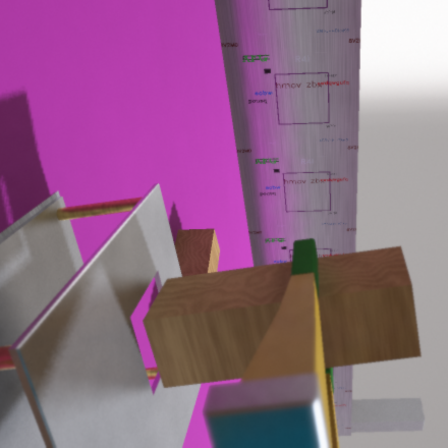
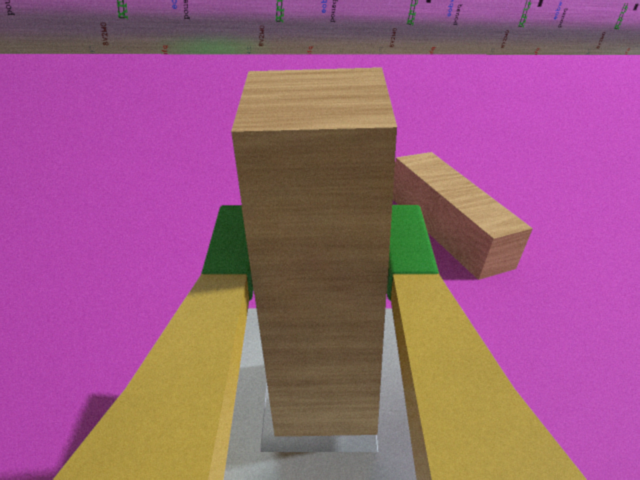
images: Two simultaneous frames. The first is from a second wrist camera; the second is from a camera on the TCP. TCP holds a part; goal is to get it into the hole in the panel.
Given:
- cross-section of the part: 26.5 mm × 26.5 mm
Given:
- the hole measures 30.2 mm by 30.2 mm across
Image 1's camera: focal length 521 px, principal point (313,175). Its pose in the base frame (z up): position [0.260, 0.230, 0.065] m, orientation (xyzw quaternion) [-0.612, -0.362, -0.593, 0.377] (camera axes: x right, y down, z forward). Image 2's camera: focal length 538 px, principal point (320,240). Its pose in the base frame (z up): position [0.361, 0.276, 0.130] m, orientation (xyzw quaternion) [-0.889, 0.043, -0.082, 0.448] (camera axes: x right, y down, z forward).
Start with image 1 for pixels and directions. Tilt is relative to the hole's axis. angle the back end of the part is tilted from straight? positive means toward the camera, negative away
+2°
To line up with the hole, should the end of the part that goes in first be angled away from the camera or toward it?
toward
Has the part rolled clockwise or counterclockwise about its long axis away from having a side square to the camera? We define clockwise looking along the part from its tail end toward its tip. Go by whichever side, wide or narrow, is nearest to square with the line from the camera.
Counterclockwise
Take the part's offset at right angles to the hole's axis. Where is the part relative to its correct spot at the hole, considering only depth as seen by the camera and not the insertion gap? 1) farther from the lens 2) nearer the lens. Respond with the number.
1
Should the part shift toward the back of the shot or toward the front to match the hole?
Toward the front
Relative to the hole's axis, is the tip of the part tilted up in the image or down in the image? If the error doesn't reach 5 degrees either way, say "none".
none
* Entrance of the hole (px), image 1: (155,329)
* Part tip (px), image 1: (165,330)
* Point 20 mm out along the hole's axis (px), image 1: (212,322)
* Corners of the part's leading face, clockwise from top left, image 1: (167,278), (184,339), (163,388), (142,320)
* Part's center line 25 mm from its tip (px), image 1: (234,321)
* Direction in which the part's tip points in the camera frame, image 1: [-0.99, 0.15, 0.08]
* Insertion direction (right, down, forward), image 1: [-0.99, 0.13, 0.05]
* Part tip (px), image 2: (325,392)
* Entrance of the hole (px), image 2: (319,402)
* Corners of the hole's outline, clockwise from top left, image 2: (268,360), (369,360), (378,451), (259,451)
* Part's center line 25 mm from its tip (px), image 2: (323,330)
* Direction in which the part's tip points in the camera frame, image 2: [0.03, 0.79, 0.61]
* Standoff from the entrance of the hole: 2.7 mm
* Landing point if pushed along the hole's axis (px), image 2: (325,399)
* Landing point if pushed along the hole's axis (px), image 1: (157,331)
